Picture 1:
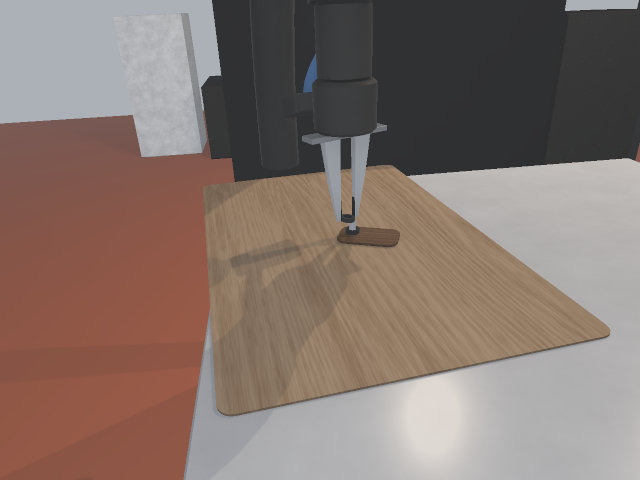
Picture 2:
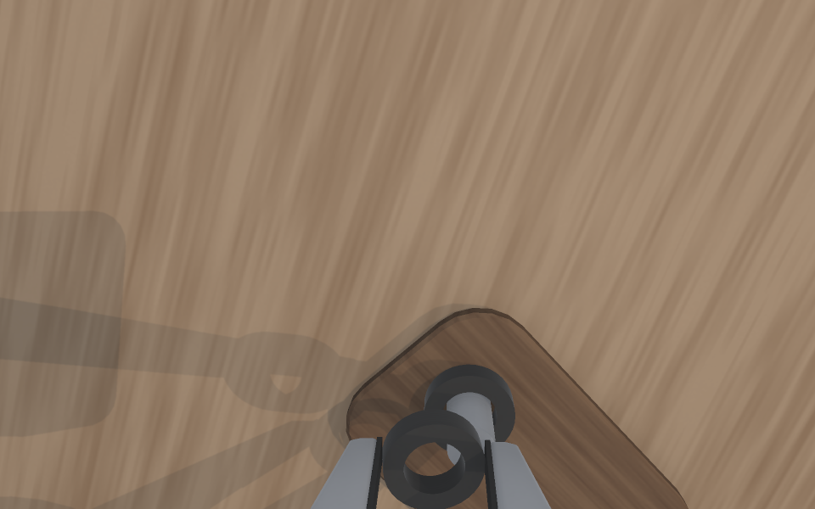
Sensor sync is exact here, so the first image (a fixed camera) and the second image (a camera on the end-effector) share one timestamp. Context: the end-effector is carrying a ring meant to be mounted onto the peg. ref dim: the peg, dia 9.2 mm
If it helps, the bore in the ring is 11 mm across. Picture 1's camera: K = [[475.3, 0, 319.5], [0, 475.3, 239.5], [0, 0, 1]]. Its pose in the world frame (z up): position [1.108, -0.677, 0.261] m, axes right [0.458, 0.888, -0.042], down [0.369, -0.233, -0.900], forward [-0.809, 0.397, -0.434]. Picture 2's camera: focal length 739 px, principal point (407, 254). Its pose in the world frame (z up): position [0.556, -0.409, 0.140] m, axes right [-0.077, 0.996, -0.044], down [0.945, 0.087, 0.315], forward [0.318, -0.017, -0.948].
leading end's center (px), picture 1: (347, 220)
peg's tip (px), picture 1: (352, 219)
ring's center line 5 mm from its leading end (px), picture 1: (347, 216)
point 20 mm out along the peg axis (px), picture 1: (352, 205)
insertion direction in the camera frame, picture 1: [0.04, 0.90, 0.43]
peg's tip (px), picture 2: (471, 449)
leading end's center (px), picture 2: (431, 451)
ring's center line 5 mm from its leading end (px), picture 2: (434, 467)
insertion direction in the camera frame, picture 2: [0.04, -0.32, 0.95]
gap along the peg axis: 1.2 mm
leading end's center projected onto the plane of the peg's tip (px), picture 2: (431, 447)
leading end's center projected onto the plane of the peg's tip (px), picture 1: (347, 221)
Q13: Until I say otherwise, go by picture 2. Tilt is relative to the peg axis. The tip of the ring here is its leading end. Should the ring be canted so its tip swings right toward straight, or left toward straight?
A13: Right
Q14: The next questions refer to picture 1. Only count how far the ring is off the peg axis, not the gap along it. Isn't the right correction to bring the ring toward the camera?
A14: No
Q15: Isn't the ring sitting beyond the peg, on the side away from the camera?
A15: No
